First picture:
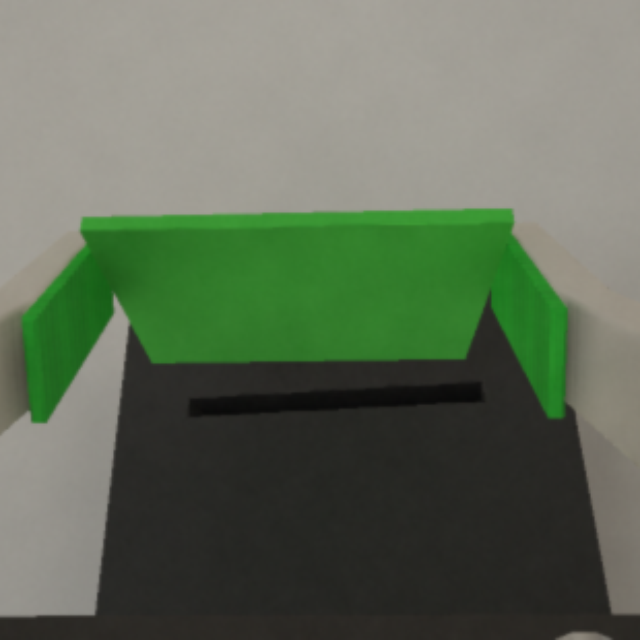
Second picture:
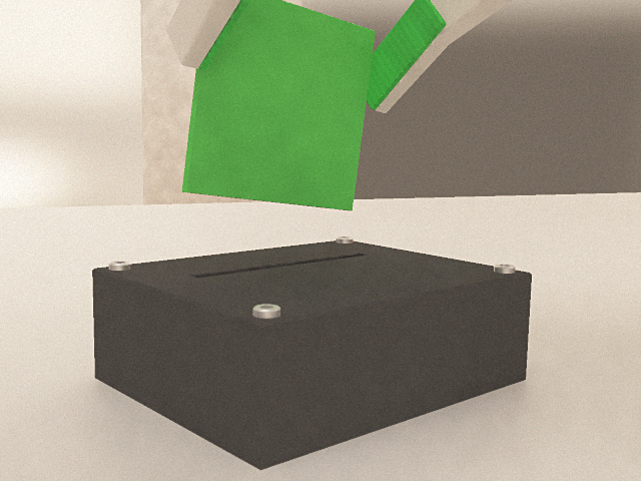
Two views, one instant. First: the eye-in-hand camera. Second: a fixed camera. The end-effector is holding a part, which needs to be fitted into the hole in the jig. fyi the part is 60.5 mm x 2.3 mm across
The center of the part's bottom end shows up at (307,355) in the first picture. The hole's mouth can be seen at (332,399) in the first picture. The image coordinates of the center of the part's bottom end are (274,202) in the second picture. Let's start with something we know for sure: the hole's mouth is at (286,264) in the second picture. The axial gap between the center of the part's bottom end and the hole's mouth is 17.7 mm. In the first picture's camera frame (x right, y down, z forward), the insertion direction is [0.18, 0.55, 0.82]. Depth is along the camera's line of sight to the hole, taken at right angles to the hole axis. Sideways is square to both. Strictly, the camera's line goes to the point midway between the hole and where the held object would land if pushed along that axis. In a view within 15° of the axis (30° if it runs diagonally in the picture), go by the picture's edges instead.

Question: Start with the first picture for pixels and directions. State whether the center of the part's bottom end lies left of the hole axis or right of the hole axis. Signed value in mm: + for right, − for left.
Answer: 0
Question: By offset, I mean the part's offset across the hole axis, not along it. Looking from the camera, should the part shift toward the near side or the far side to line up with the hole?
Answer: Near side
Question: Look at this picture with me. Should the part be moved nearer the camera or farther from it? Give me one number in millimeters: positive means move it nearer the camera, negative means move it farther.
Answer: +4 mm
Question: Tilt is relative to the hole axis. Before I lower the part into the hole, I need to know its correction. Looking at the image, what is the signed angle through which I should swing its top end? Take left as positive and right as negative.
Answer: 7°
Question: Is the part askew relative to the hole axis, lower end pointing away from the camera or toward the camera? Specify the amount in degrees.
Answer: 4° away
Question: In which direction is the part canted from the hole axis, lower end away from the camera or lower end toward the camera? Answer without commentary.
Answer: away
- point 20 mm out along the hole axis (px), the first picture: (316,368)
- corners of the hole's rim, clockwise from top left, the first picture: (189,398), (482,381), (484,401), (188,416)
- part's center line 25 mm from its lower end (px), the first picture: (302,305)
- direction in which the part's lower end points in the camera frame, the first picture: [0.04, 0.56, 0.83]
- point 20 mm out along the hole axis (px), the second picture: (287,195)
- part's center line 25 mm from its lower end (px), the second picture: (284,115)
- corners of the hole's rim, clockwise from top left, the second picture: (190,275), (359,253), (368,254), (198,277)
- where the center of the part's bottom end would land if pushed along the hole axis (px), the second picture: (273,263)
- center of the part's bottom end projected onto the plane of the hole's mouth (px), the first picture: (321,383)
